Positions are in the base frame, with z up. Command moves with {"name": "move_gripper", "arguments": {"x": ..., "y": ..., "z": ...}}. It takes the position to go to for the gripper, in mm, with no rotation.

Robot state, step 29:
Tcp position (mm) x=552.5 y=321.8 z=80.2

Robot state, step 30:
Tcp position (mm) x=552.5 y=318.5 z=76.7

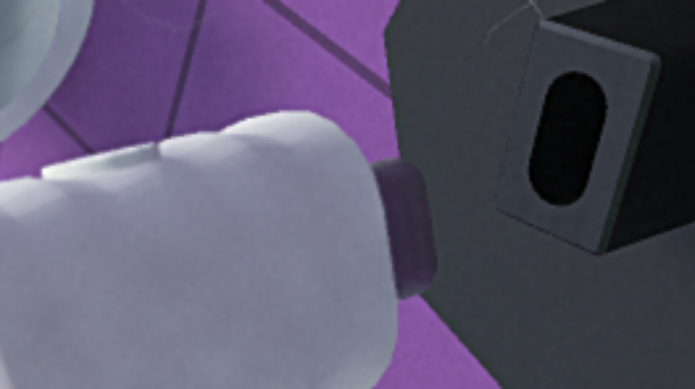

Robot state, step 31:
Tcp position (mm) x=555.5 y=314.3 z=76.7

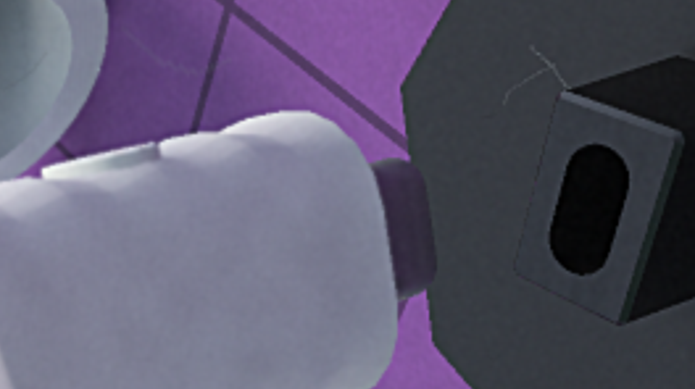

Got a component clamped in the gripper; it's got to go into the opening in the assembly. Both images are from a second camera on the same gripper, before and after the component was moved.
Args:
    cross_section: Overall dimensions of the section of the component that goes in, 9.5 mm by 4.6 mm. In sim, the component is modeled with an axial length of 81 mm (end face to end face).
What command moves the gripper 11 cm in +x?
{"name": "move_gripper", "arguments": {"x": 665.5, "y": 314.3, "z": 76.7}}
